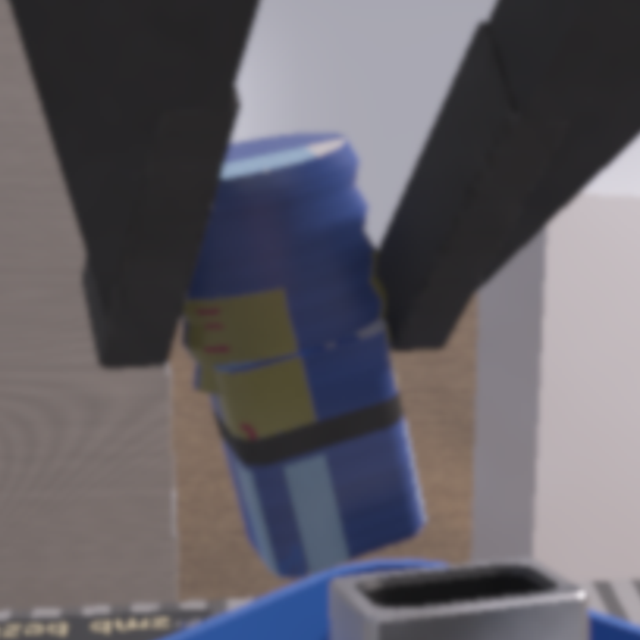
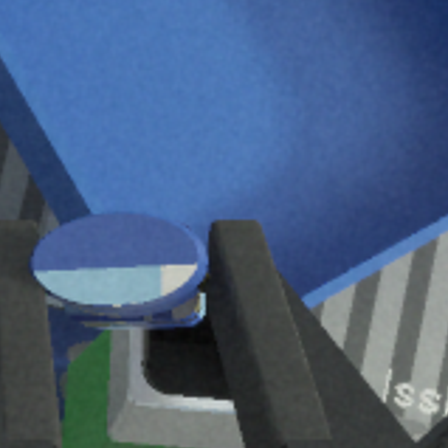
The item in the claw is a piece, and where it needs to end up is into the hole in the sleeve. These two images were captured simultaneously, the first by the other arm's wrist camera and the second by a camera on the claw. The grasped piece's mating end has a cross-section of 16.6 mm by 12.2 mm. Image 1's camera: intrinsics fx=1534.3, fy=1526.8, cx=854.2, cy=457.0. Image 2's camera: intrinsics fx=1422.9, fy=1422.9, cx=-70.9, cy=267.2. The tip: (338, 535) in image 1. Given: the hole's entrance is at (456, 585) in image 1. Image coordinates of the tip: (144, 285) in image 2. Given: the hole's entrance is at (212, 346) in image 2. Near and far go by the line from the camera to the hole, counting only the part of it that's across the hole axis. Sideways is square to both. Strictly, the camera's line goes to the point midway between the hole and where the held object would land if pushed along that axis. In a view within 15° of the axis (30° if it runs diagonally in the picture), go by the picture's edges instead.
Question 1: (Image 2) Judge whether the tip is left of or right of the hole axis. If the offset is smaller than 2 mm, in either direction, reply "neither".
left
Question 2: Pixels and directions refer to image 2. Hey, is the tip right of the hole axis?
no
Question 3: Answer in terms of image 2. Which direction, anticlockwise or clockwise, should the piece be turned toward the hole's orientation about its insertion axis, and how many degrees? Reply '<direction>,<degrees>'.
clockwise,5
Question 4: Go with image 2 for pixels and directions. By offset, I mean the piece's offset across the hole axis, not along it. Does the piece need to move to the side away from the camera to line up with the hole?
No
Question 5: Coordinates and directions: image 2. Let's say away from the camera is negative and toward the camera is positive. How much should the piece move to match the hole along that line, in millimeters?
+1 mm
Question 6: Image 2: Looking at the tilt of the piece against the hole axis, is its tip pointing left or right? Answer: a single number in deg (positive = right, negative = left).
4
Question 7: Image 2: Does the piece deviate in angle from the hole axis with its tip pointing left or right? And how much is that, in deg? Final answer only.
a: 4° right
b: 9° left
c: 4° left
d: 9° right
a
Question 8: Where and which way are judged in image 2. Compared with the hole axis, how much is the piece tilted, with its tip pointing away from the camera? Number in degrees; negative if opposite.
20
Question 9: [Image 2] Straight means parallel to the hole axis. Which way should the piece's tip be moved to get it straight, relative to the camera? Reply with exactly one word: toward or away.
toward
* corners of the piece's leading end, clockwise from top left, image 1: (248, 537), (389, 489), (429, 533), (282, 584)
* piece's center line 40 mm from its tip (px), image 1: (253, 177)
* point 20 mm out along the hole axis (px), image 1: (451, 401)
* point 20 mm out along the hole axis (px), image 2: (243, 302)
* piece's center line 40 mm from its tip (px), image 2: (116, 261)
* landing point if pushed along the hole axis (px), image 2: (138, 297)
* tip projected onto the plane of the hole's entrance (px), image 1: (340, 583)
